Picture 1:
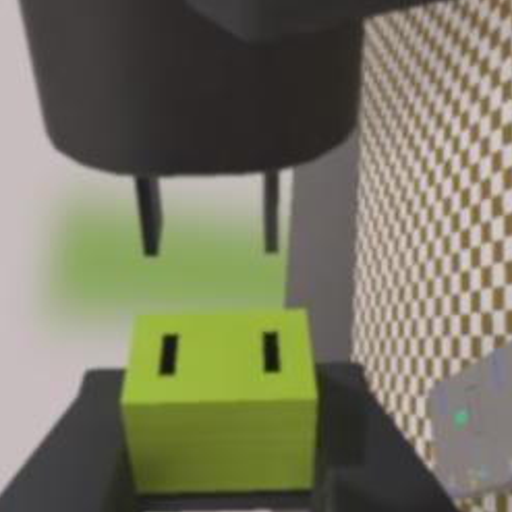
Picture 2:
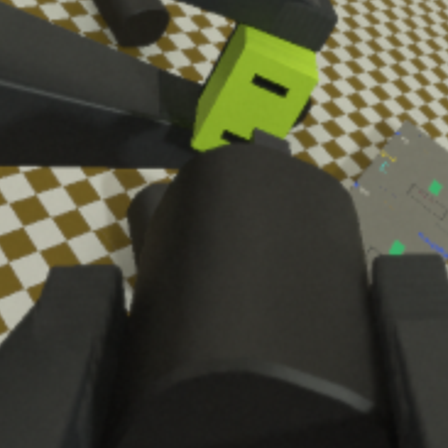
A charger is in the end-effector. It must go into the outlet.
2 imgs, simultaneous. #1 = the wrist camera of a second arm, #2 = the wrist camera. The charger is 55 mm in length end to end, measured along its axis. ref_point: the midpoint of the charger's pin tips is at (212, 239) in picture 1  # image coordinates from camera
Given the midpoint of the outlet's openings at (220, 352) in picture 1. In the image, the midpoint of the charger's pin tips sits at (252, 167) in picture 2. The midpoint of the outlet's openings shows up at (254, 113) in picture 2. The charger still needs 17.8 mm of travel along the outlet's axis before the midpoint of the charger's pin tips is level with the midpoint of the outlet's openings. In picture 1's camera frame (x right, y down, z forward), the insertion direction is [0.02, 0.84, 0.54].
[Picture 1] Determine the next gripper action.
It's lined up and straight, so push it straight in.

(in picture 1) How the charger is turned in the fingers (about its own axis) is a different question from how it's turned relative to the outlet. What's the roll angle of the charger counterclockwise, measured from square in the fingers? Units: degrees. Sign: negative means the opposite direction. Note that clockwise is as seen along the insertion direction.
-28

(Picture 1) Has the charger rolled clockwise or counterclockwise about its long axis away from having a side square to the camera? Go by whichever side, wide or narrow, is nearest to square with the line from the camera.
clockwise
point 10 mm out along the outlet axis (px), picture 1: (216, 292)
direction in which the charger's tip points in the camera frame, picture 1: [0.02, 0.84, 0.54]
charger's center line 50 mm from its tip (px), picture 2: (246, 437)
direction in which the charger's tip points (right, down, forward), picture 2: [-0.04, -0.39, 0.92]
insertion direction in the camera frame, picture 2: [-0.04, -0.39, 0.92]
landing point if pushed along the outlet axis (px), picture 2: (253, 112)
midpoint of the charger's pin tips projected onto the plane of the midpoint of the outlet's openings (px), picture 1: (218, 354)
